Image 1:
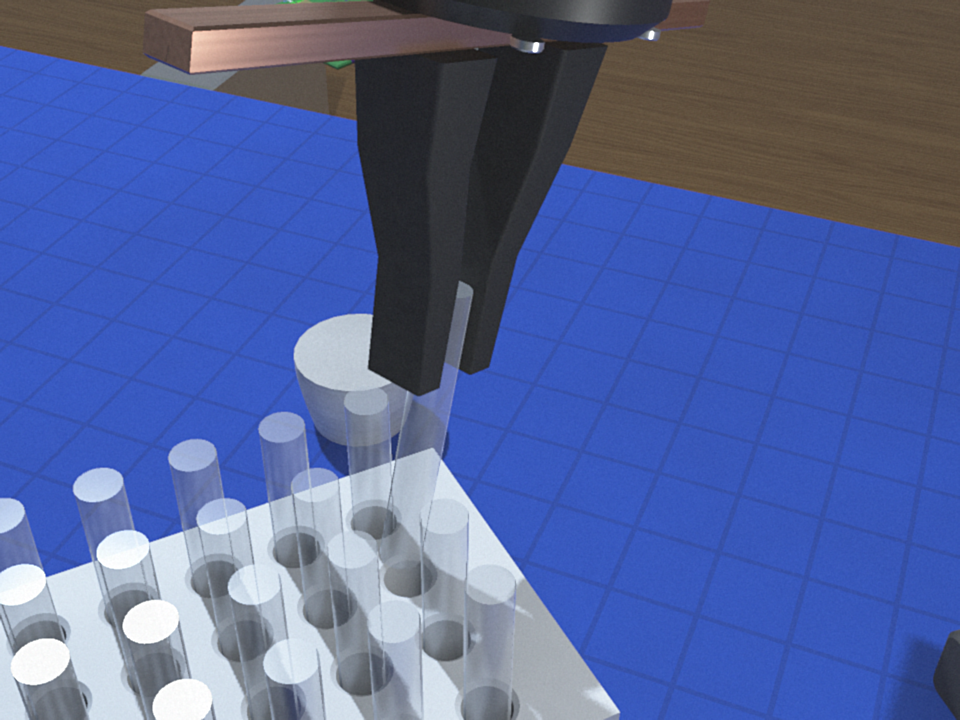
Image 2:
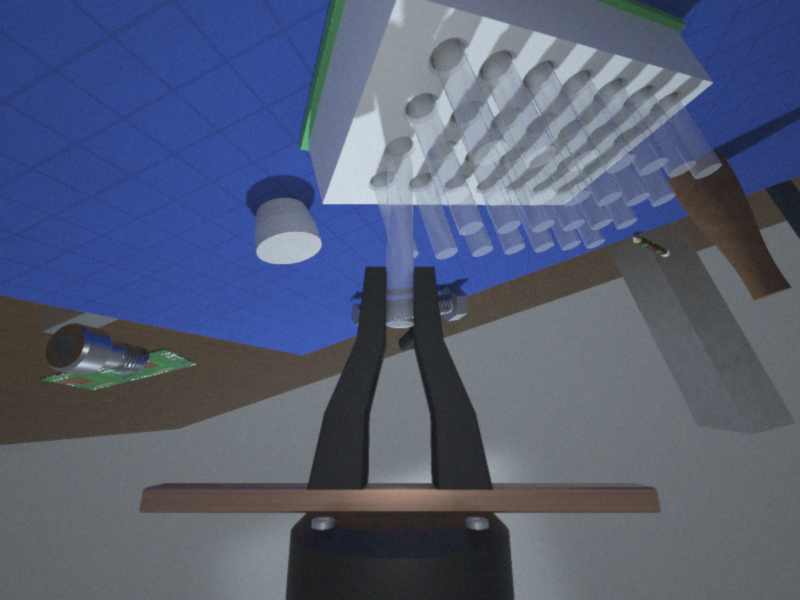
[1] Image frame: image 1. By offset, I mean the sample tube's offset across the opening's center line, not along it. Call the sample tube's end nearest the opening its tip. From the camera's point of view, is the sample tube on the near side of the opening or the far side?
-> The far side.
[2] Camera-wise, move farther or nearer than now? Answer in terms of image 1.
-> Nearer
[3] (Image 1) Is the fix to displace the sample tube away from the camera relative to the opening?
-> No
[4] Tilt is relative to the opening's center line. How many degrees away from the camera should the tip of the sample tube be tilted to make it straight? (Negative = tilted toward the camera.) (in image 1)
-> 11.9°
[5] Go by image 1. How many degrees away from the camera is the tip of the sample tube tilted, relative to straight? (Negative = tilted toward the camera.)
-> -11.9°
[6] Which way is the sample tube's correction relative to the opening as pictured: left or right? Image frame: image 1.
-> Right
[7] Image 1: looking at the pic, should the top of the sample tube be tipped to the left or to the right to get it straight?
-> left
